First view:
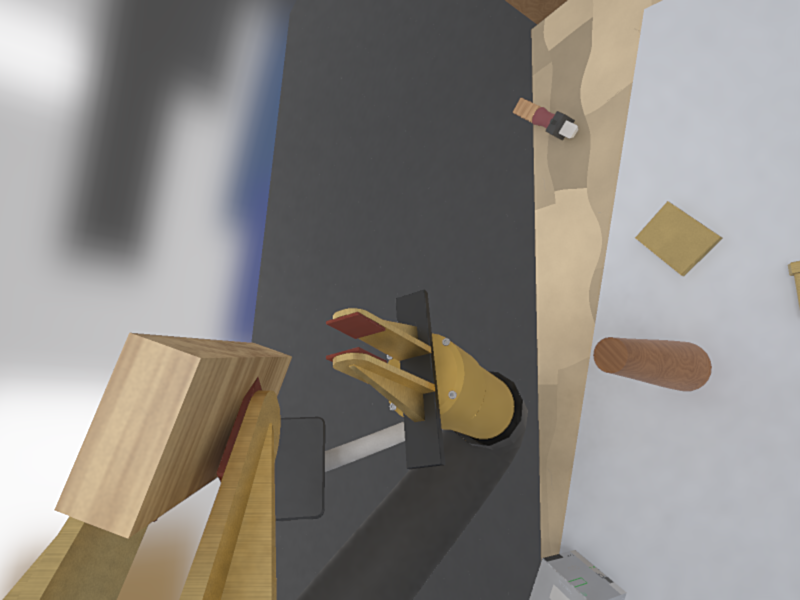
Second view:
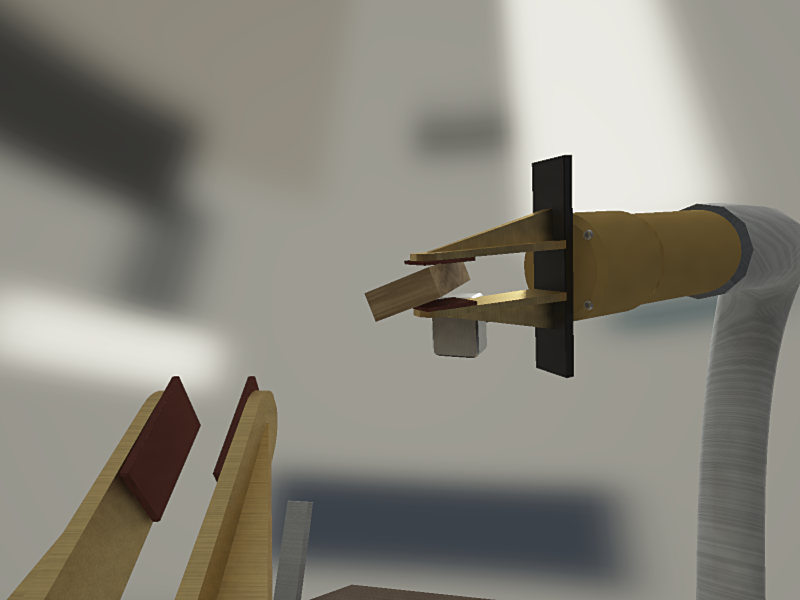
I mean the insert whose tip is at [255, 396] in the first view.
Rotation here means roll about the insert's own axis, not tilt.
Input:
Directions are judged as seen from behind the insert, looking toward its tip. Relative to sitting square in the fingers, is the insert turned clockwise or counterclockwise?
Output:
clockwise

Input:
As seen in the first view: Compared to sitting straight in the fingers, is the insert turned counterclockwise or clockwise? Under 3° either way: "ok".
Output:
clockwise

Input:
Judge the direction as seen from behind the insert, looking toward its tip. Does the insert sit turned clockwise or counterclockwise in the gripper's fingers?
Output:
clockwise

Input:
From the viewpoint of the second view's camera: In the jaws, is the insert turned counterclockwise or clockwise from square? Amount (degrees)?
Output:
19° counterclockwise
